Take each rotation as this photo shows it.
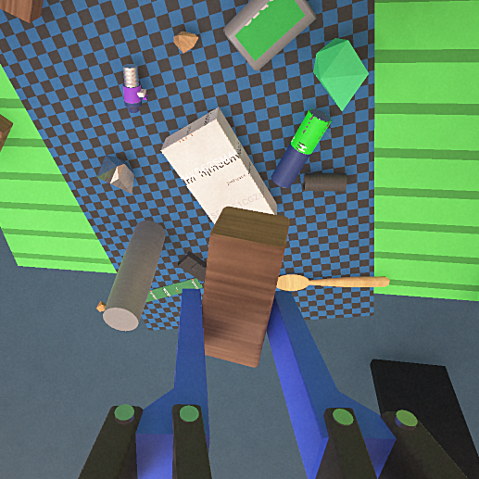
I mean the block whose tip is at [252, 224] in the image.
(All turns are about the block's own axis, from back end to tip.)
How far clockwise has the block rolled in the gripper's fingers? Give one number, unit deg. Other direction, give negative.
+17
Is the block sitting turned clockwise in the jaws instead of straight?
Yes
